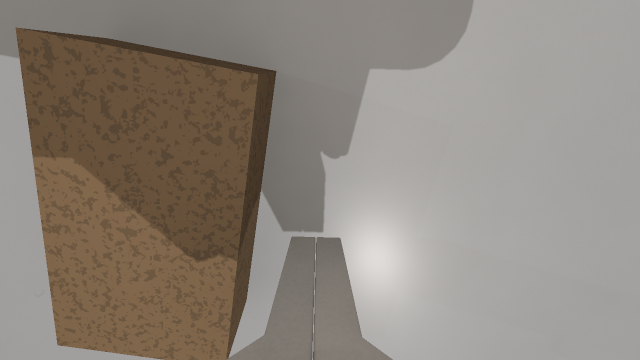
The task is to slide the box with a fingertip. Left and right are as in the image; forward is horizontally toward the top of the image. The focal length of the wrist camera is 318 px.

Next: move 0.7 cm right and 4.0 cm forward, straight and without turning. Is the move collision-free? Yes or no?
Yes

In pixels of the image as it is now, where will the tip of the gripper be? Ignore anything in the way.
(343, 139)

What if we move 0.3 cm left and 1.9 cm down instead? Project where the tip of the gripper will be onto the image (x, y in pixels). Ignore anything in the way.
(307, 236)
